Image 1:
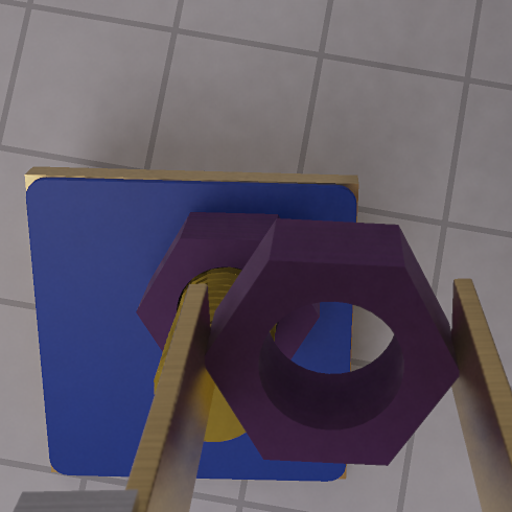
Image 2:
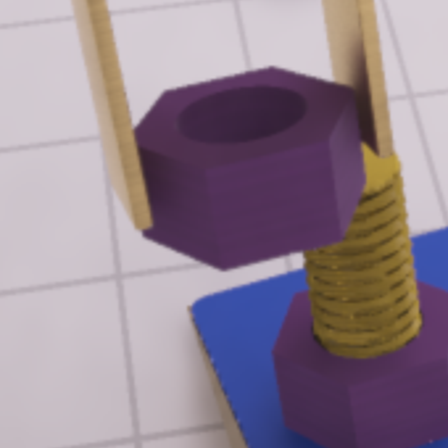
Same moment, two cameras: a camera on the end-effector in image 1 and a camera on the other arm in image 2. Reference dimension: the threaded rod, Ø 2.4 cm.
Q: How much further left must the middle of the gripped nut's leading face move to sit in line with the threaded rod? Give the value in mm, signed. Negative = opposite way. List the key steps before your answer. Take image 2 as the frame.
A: Leading end at (256, 210), threaded rod at (344, 163)
Gap along the axis ≈ 6.9 mm
Pushed straight on, it lands at (261, 241)
Its miss has a component of 93.4 px left
Scale that way ≈ 4.98 px/mm
Offset = 93.4 / 4.98 = 18.8 mm
Answer: -18.8

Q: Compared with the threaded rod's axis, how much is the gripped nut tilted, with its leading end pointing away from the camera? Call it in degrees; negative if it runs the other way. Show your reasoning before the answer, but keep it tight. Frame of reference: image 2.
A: If it were straight, the gripped nut would be seen about 60° from end-on
It's seen about 62° from end-on
Its back end leans 62 - 60 = 2° away from the camera, so its leading end points toward the camera
Answer: -2

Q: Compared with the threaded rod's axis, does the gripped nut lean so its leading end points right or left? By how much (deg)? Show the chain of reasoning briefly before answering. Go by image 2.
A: Leading end at (256, 210)
20 mm back along its center line: (241, 115)
If it were straight, that would be at (240, 117)
The difference has a component of 1.3 px right
At about 5.41 px/mm, that's 1.3 / 5.41 = 0.2 mm
Its back end leans asin(0.2 / 20) = 1° that way, so its leading end points left
Answer: 1 deg left

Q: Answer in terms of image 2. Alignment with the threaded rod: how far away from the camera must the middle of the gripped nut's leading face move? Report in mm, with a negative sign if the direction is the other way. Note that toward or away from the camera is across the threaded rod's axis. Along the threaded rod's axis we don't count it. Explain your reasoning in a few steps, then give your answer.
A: Image 2: leading end at (256, 210), threaded rod at (344, 163)
Image 1: leading end at (332, 316), threaded rod at (210, 395)
Let g be the gap along the axis, d the offset away from image 2's camera, and s the offset to the right in image 2
s ≈ -18.8 mm
In image 2 it looks -6.7 mm out along the axis: 0.88 g + 0.47 d + 0.02 s = -6.7
In image 1 it looks -19.2 mm out along the axis: 0.49 g + 0.87 d - 0.02 s = -19.2
Solving: g = 6.9 mm, d = -26.4 mm
Answer: 26.4
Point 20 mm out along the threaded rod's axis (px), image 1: (198, 447)
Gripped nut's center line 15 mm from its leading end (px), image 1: (331, 353)
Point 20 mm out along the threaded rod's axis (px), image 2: (332, 77)
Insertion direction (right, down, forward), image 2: [0.15, 0.92, 0.38]
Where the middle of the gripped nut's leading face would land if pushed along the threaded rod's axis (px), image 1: (331, 301)

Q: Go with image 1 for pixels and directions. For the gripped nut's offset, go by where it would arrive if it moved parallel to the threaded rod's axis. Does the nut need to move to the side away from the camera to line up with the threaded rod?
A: Yes

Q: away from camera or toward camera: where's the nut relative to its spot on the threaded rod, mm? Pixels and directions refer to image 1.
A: toward camera, 23.6 mm
